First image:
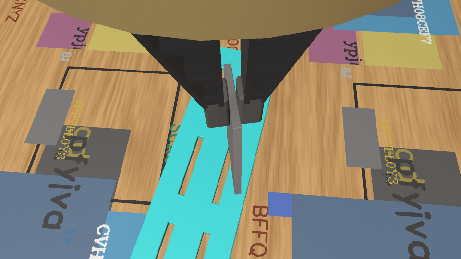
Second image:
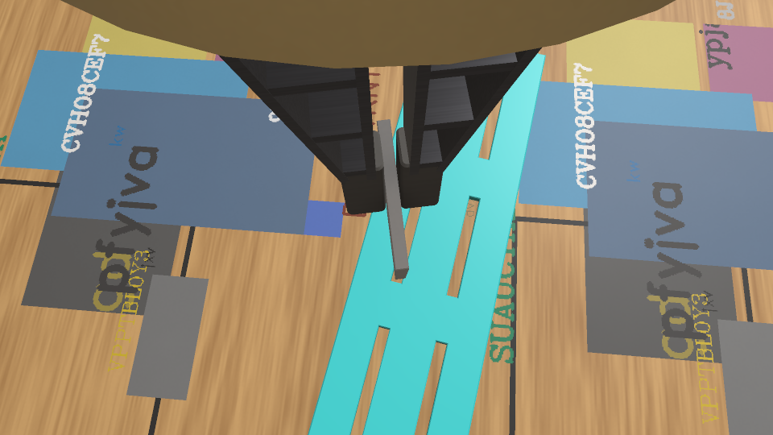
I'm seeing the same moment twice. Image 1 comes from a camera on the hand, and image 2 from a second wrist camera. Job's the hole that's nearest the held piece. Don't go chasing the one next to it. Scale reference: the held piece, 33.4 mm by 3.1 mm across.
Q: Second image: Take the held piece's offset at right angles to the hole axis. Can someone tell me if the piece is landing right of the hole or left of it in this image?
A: It's landing left of it.
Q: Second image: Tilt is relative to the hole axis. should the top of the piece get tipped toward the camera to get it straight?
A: no
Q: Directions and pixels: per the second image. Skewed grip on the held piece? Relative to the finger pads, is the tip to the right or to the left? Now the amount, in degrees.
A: 2 deg right
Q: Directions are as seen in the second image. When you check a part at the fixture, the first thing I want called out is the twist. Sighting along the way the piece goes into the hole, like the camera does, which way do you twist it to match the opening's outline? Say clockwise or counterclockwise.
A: clockwise
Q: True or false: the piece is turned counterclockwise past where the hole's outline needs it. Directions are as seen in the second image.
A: True
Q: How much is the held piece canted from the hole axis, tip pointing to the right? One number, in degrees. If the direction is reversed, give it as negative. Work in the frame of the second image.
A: 0
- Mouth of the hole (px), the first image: (224, 172)
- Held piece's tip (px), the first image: (233, 163)
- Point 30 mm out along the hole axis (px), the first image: (221, 148)
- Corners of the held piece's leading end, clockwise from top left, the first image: (227, 137), (232, 136), (241, 194), (234, 194)
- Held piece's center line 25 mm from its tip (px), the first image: (232, 133)
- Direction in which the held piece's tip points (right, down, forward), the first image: [0.02, 0.61, 0.79]
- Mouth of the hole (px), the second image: (409, 232)
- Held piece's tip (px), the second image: (393, 224)
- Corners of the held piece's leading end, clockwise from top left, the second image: (382, 172), (391, 170), (405, 278), (395, 279)
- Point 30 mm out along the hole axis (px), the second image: (411, 199)
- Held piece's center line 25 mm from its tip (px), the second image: (393, 211)
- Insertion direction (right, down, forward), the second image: [0.02, 0.32, 0.95]
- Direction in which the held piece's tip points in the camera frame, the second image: [0.02, 0.15, 0.99]
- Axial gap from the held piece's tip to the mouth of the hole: 10 mm
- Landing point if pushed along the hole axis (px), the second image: (393, 234)
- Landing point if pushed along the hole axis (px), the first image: (234, 171)
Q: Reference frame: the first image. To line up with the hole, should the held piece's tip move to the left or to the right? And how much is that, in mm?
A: 5 mm left
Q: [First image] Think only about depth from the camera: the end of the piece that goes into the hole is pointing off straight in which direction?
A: Toward the camera
